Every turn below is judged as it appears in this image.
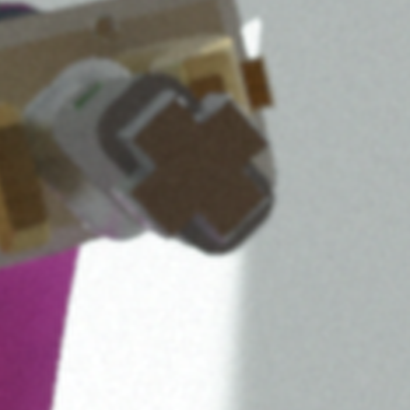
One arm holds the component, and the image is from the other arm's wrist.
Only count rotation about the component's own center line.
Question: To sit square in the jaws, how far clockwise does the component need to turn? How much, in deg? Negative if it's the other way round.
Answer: 29
